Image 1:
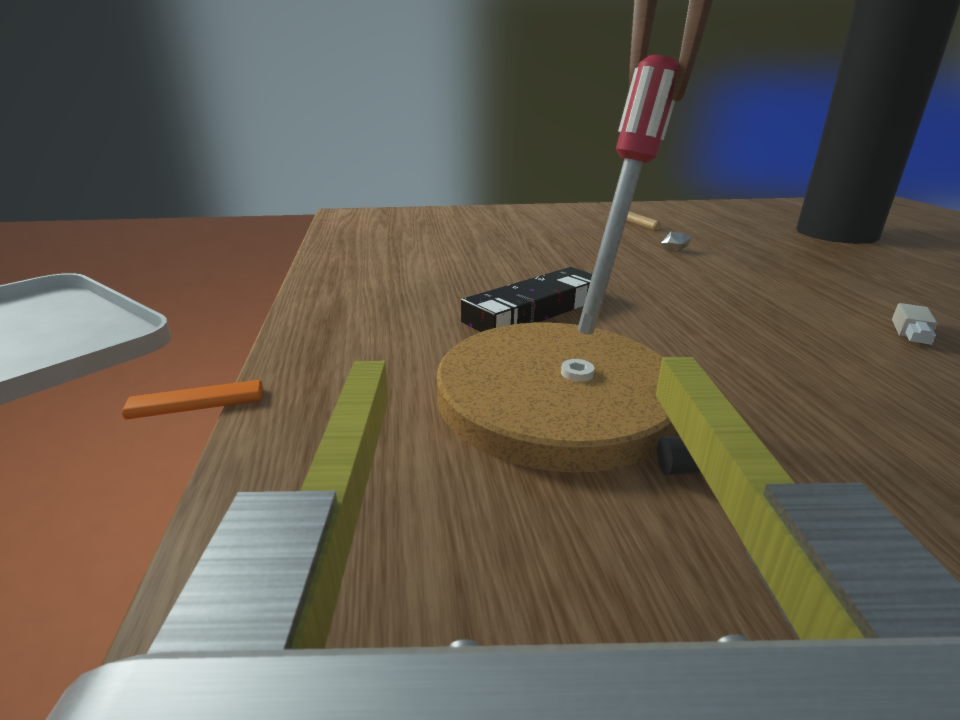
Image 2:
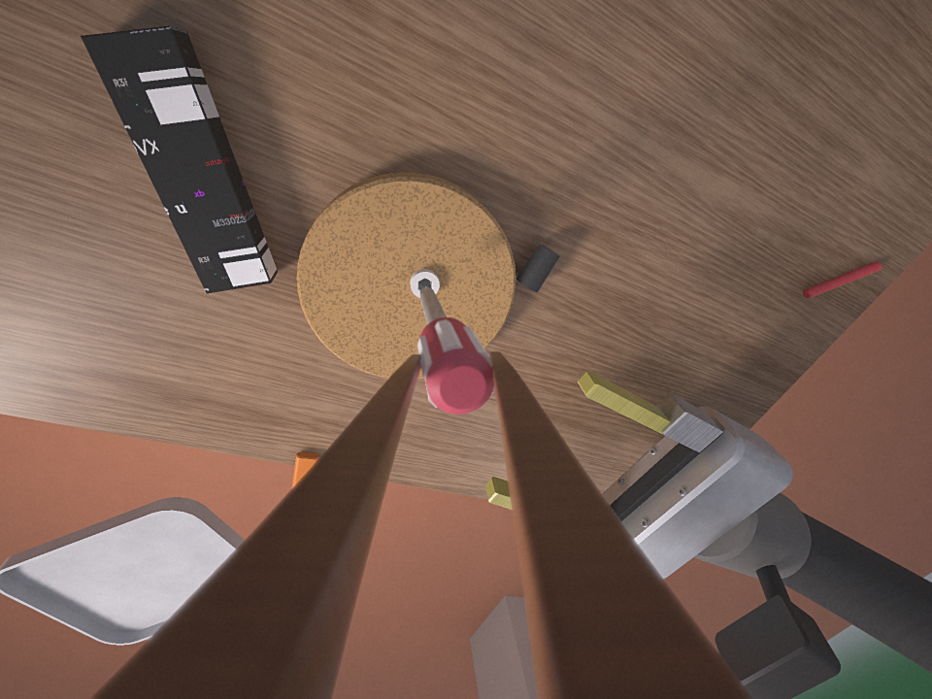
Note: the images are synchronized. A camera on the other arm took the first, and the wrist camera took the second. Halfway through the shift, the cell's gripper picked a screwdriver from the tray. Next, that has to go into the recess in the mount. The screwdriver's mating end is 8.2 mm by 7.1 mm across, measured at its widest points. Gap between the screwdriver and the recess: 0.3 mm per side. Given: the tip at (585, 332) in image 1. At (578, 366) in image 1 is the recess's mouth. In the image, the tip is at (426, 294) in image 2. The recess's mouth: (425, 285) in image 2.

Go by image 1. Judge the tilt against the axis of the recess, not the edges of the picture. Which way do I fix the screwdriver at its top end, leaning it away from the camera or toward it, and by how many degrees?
Toward the camera, 9°
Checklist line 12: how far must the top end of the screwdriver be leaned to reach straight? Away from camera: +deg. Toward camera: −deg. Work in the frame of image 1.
-9°
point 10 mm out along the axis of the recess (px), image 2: (426, 292)
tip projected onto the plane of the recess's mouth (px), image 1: (581, 364)
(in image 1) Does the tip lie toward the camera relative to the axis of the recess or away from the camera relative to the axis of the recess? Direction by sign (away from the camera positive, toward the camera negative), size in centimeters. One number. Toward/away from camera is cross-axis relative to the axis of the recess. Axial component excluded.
0.24
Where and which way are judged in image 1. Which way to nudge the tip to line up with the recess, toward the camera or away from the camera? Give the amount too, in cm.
toward, 0.24 cm
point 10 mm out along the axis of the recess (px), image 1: (579, 348)
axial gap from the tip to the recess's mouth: 1.81 cm
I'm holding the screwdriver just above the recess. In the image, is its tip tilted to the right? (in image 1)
No
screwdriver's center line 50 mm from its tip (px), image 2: (435, 317)
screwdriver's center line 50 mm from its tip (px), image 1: (613, 231)
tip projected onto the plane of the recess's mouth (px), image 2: (423, 280)
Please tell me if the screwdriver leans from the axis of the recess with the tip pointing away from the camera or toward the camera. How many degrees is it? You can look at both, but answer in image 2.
away, 13 degrees
